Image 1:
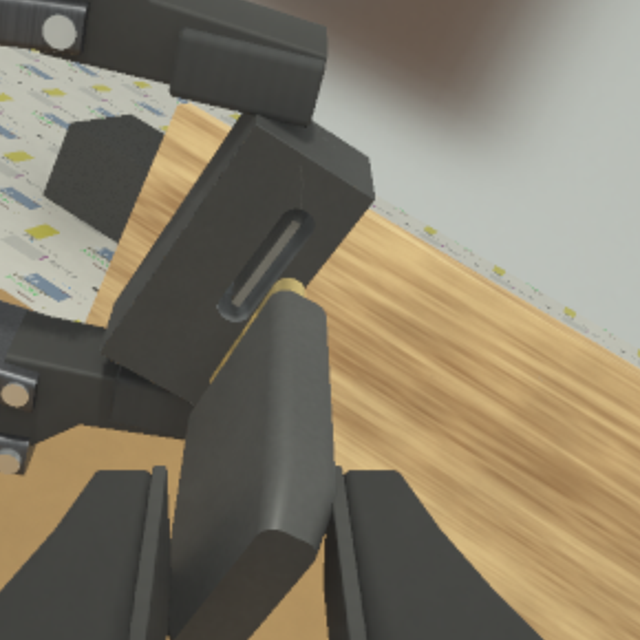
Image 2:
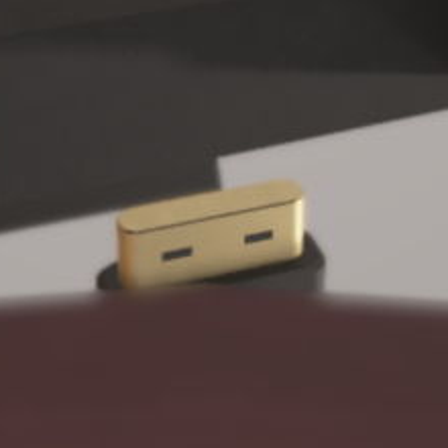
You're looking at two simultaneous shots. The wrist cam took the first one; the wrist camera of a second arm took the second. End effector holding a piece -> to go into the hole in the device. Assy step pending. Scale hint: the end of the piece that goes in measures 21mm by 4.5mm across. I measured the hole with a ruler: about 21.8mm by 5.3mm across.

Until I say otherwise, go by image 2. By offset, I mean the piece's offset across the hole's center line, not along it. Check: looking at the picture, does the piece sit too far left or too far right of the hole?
Too far left

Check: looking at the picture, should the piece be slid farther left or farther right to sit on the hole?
Farther right
